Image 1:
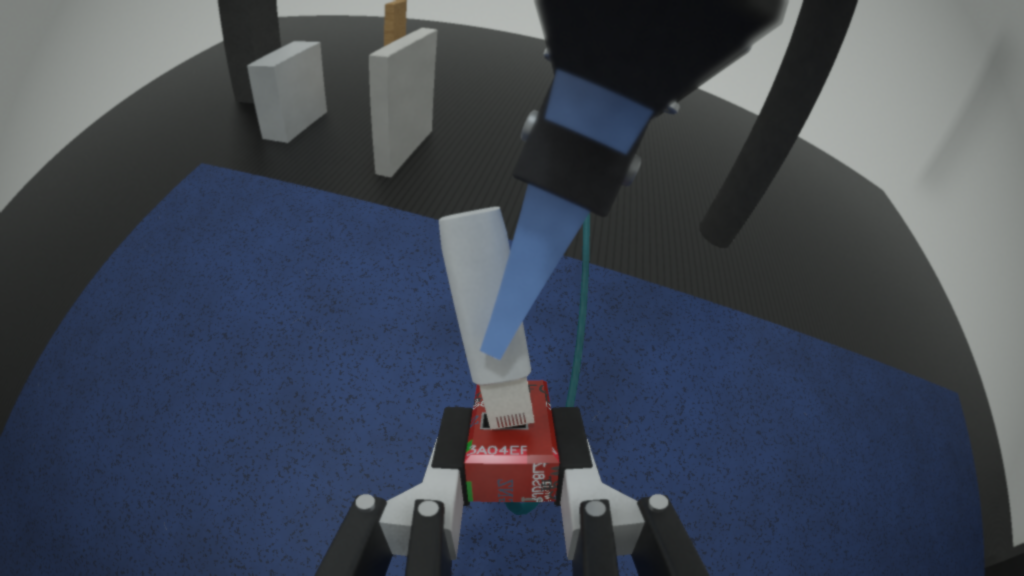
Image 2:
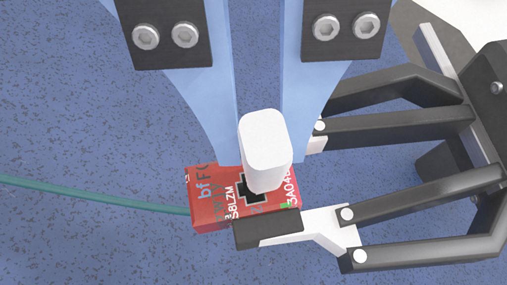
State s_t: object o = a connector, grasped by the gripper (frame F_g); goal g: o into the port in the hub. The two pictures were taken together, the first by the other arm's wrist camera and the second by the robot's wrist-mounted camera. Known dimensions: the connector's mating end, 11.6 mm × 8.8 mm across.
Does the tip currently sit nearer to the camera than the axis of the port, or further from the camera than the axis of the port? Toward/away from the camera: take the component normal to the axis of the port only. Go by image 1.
nearer

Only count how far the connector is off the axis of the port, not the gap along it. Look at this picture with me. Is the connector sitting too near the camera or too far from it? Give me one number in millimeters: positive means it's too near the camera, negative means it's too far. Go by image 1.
+3.4 mm

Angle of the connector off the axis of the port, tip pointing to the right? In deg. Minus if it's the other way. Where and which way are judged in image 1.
9.9

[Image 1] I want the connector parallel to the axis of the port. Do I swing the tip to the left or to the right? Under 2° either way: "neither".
left

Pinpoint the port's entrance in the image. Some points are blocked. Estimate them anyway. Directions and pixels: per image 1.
(504, 420)

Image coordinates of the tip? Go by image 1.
(512, 419)

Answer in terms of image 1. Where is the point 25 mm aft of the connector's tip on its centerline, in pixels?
(494, 336)

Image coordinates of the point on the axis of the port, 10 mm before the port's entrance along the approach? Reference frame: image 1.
(504, 391)

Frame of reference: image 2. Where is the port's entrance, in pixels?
(253, 187)

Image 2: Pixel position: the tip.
(260, 177)

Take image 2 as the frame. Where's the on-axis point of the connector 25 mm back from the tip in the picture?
(262, 164)

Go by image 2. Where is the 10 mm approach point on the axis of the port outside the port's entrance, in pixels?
(252, 178)

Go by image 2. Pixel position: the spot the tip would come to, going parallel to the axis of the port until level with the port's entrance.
(260, 179)

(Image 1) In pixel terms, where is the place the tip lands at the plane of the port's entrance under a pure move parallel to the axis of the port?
(512, 428)

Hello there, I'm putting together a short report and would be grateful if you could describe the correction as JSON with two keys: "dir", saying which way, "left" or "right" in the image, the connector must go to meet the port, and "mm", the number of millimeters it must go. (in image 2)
{"dir": "left", "mm": 3.1}

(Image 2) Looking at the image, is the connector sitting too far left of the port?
No

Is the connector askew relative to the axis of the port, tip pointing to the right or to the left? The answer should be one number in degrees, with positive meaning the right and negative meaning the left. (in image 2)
-1.2

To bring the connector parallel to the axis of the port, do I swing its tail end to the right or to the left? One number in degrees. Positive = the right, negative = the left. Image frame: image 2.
-1.2

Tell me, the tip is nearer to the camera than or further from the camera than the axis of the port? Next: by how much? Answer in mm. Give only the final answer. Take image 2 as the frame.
further, 2.6 mm
